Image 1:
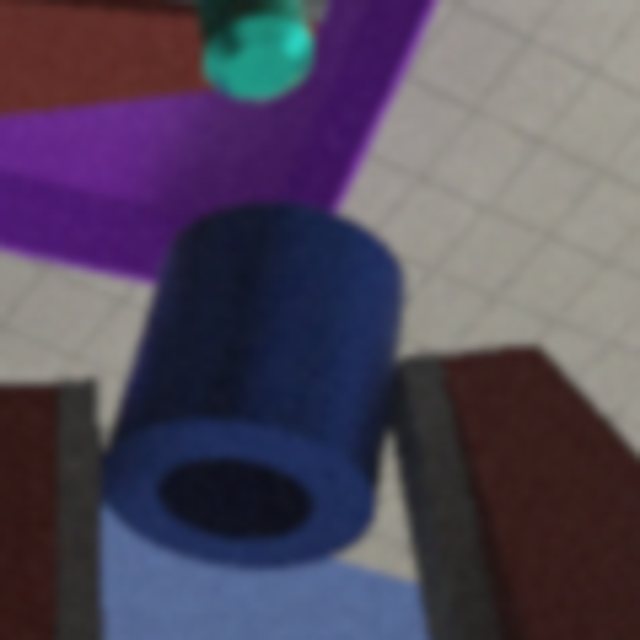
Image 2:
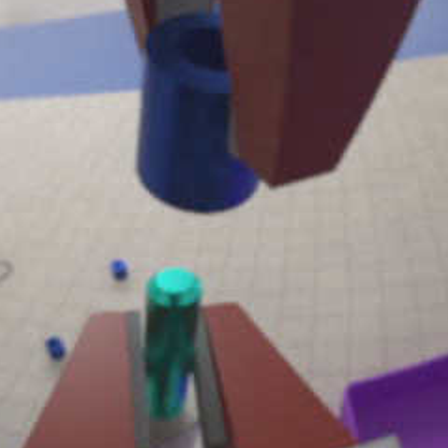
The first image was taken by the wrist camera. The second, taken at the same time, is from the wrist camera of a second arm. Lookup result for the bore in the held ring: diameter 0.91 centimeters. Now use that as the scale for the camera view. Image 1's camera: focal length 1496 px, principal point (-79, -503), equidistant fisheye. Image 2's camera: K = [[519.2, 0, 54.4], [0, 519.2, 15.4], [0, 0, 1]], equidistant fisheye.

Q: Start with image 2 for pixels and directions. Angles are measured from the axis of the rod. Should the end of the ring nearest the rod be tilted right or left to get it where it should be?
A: right

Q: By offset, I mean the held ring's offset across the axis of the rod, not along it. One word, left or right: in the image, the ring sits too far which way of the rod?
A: right

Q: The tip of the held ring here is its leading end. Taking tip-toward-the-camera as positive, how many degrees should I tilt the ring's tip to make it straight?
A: 14 degrees

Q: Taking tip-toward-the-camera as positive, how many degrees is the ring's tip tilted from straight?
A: -14 degrees

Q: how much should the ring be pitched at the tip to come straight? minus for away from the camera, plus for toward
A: +14°
